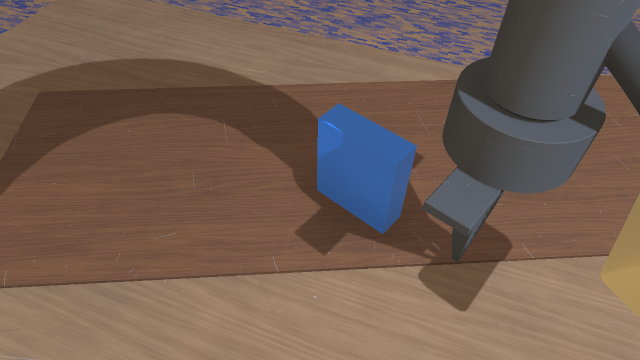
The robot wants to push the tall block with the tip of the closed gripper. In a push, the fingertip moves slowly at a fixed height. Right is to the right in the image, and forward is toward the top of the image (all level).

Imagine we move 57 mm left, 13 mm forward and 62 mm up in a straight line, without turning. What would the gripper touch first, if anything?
Nothing
